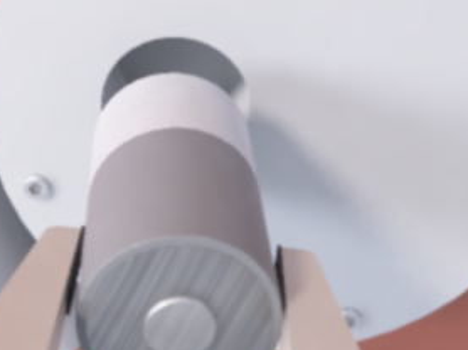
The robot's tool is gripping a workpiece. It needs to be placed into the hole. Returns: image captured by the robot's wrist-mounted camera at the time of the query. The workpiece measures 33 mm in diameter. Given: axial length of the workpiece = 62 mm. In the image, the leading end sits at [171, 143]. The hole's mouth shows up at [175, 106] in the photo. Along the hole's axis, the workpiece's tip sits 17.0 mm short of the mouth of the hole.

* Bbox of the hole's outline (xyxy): [100, 36, 250, 171]
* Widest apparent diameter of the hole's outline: 149 px
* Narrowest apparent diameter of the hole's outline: 134 px
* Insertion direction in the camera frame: [0.02, -0.39, 0.92]
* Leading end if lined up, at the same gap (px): [171, 140]
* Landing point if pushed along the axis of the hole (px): [175, 108]
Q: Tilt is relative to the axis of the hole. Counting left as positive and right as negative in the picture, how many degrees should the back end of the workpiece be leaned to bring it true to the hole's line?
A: 4.5°
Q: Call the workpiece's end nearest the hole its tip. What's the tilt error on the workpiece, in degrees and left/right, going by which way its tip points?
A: 4.5° left
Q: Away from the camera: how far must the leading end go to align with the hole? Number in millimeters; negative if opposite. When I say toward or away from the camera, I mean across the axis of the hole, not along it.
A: -0.5
